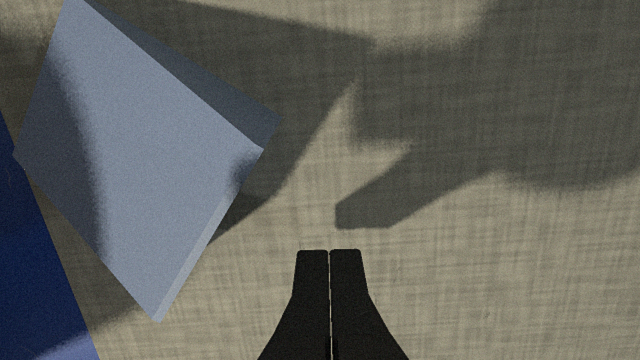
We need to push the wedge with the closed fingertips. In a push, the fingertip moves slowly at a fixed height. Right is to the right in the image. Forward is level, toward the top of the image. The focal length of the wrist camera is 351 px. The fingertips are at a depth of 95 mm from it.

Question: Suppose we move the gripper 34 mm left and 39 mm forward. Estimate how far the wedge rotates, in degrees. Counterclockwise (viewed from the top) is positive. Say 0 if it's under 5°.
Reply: 32

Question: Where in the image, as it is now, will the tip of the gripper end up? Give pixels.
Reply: (183, 117)

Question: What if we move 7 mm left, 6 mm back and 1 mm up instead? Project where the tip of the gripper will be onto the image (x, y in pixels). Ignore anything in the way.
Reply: (304, 283)

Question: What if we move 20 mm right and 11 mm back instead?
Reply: (399, 295)
